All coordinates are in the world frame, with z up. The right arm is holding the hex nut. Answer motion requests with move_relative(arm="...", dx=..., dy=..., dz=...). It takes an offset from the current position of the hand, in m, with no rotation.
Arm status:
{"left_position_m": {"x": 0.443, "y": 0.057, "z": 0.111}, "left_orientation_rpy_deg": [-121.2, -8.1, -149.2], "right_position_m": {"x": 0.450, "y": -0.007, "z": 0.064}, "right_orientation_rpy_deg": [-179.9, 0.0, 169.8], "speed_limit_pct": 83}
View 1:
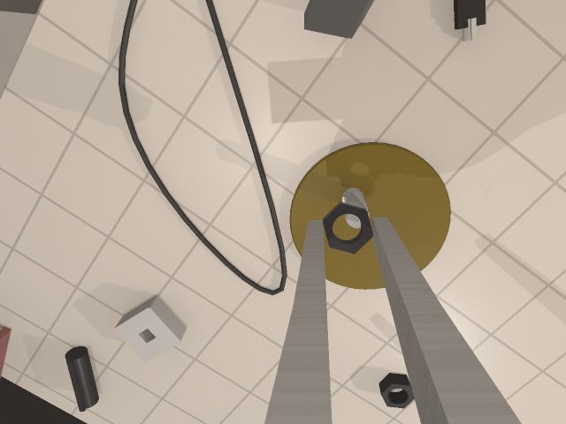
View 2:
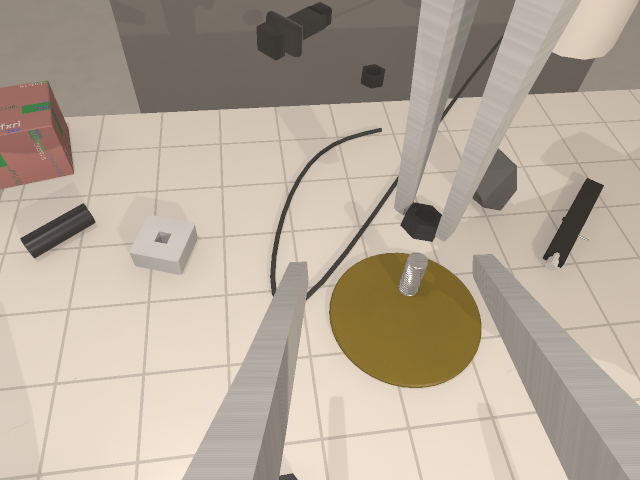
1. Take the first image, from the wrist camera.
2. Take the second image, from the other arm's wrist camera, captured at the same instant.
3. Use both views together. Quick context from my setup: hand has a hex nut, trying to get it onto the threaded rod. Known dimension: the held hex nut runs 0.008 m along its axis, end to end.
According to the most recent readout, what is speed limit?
83%
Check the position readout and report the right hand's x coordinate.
0.450
